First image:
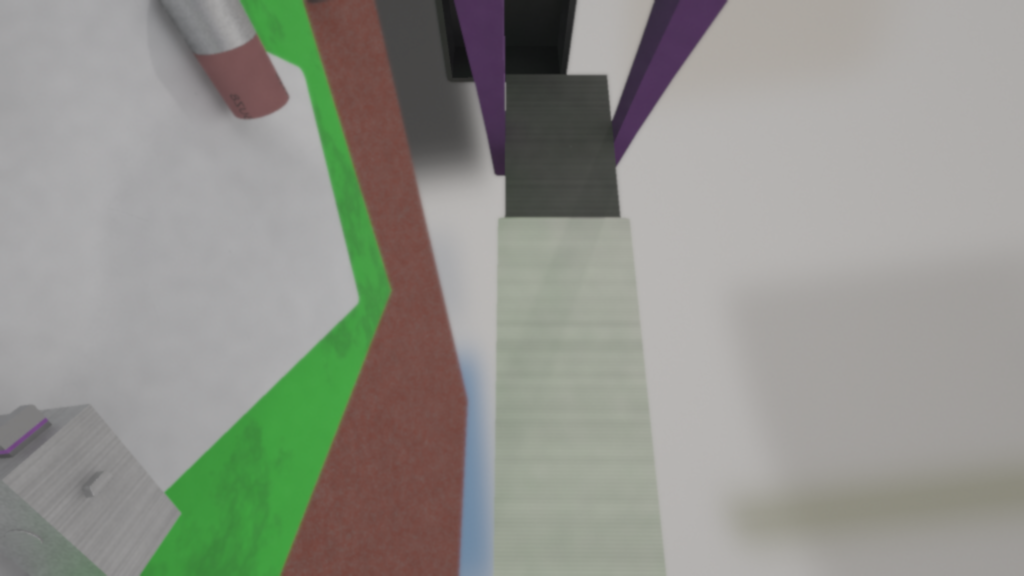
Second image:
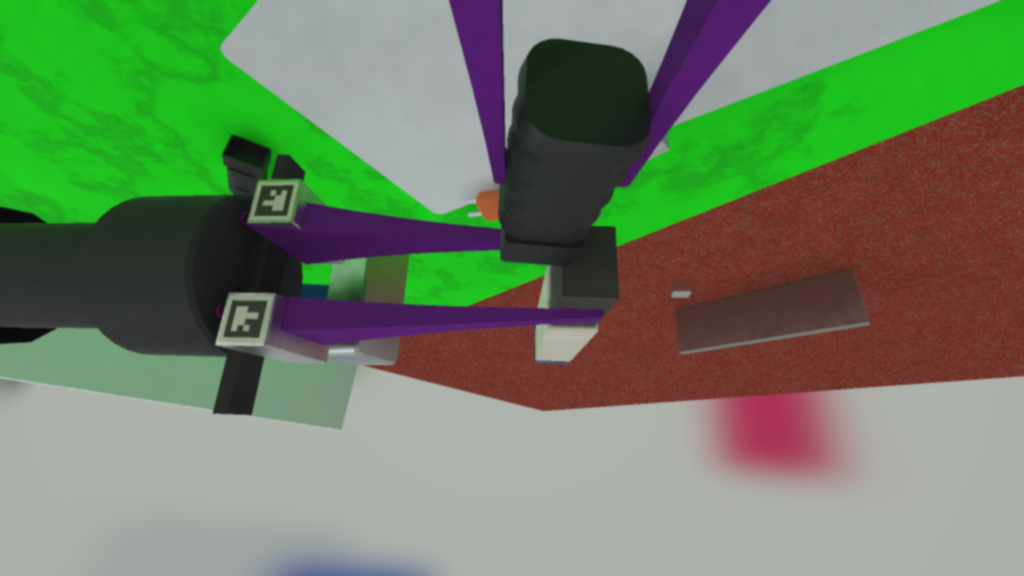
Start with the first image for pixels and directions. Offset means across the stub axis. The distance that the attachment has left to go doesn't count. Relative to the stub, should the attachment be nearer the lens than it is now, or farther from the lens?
Farther

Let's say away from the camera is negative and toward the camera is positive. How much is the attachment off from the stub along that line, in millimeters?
+17.7 mm

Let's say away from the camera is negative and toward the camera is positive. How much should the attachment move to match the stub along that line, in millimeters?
-17.7 mm

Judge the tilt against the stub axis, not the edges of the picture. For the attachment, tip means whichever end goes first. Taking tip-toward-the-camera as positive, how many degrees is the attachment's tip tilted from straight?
7 degrees

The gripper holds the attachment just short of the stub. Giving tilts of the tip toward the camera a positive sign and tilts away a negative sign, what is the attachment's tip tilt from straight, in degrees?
+7°

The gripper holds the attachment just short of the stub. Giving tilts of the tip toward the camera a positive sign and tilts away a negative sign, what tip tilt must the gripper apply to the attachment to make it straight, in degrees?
-7°

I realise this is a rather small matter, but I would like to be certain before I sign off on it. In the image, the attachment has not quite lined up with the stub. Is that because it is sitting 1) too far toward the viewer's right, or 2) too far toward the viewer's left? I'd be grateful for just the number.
2
